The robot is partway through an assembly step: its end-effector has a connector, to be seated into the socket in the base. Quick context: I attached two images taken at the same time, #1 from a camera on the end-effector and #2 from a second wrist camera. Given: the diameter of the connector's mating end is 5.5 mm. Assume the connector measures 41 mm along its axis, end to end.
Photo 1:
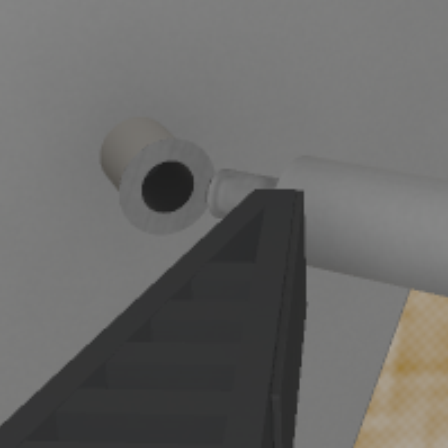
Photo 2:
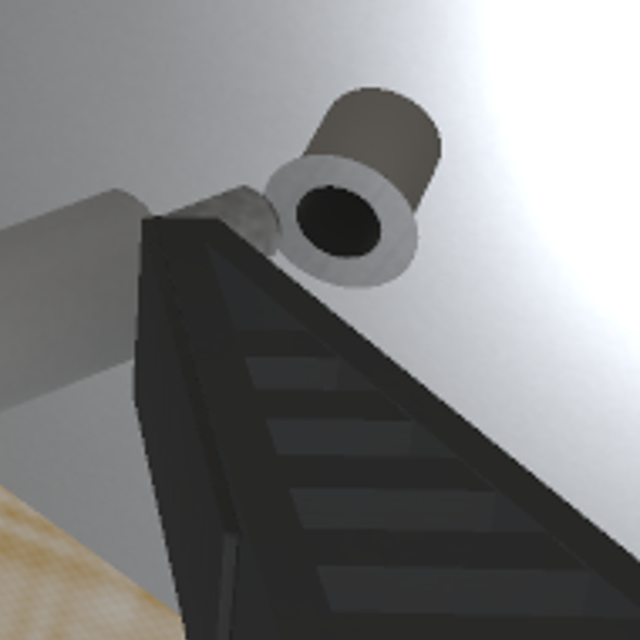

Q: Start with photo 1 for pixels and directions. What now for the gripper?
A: Swing the connector's tail end 34° left and 3° down in the image, pivoting on its tip. Shift the connector 5 mm left. Then guide it straight in.
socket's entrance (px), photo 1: (167, 187)
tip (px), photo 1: (215, 192)
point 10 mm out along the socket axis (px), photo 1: (197, 219)
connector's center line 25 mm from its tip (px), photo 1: (415, 231)
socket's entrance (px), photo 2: (338, 222)
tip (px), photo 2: (263, 218)
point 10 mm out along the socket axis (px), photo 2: (297, 300)
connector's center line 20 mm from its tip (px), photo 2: (31, 307)
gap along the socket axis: 3 mm
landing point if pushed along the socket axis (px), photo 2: (275, 198)
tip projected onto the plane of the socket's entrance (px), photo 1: (207, 183)
